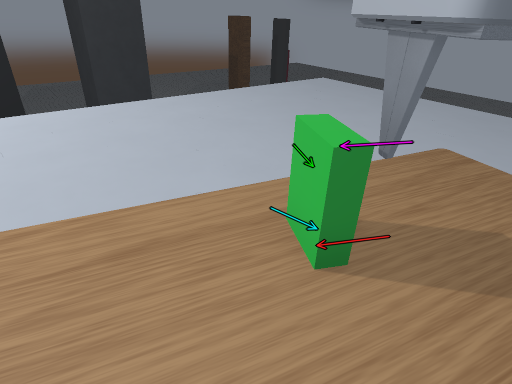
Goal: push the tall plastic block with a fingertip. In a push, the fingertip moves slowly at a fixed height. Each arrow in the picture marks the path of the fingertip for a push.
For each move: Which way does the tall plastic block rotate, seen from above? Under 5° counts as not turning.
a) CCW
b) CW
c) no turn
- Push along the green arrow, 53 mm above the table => c
